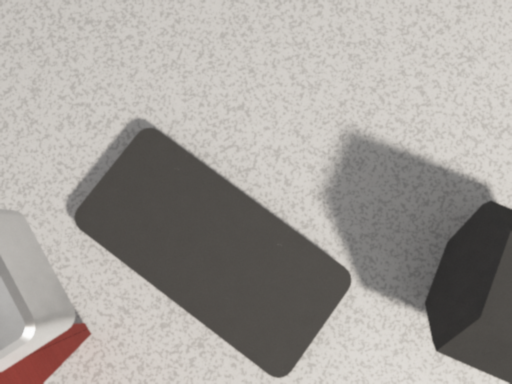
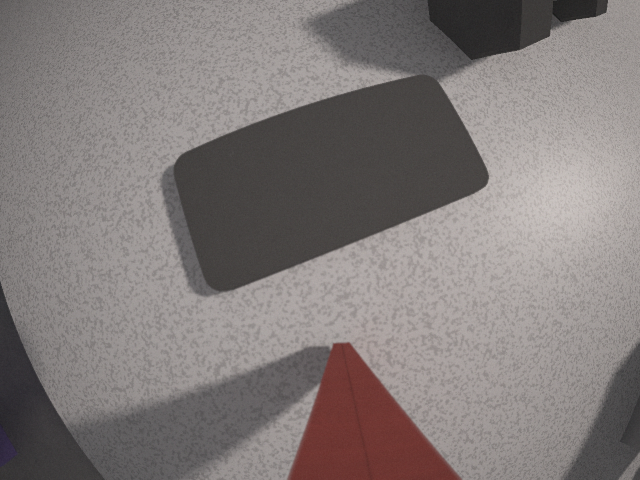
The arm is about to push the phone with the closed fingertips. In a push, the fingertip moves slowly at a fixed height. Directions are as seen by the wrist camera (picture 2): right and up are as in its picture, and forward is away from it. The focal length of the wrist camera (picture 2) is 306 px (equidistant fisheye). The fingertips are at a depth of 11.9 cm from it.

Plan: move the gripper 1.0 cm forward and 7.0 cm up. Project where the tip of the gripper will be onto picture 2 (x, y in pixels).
(340, 184)

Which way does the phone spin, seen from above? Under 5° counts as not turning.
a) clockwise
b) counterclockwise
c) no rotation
c
